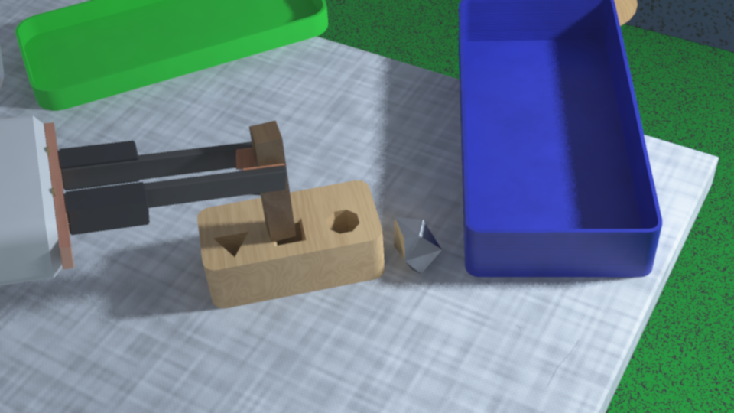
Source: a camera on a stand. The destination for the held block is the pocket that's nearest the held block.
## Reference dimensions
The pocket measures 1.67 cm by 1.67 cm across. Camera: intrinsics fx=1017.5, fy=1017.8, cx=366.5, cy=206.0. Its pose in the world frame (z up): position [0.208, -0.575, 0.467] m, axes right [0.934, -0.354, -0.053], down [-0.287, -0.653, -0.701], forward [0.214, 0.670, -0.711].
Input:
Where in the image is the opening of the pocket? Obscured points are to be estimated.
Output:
(288, 231)
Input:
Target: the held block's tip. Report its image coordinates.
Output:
(280, 230)
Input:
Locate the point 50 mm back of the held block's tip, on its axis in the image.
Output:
(272, 173)
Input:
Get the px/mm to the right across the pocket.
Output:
1.6
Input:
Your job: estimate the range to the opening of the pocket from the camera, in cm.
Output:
63.9 cm
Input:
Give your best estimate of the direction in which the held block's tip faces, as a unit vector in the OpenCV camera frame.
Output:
[0.04, 0.69, 0.73]
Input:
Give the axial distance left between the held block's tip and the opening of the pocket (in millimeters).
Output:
0.3 mm
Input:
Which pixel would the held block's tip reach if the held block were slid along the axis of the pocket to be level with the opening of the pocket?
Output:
(280, 230)
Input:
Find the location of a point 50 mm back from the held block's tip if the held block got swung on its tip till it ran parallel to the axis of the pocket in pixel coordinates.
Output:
(271, 172)
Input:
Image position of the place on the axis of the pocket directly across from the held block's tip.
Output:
(287, 231)
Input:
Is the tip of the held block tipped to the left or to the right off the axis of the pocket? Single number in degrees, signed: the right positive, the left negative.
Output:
0
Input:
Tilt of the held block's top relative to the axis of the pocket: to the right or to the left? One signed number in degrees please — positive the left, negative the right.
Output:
0
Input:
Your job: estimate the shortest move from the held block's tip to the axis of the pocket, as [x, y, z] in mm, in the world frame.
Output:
[3.9, -2.6, 0.0]
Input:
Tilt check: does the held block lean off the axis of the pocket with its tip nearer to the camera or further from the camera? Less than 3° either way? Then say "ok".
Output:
ok
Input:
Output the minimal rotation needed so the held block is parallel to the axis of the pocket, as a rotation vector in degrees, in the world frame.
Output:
[-1, 0, 0]
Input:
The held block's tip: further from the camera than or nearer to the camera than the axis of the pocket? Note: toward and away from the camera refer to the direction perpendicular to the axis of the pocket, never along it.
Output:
further
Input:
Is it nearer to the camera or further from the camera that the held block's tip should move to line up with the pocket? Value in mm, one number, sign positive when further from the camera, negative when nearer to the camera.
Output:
-1.8
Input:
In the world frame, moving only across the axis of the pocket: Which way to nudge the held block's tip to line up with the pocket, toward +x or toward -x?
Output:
+x
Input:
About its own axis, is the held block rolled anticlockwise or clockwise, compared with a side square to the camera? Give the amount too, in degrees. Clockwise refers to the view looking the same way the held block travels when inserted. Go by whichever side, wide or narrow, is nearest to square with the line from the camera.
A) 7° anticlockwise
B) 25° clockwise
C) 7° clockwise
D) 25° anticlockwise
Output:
A
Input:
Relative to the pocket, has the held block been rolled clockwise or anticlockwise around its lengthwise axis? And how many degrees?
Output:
anticlockwise, 5°
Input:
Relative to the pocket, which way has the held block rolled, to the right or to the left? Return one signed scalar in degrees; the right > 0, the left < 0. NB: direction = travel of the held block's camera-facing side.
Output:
5
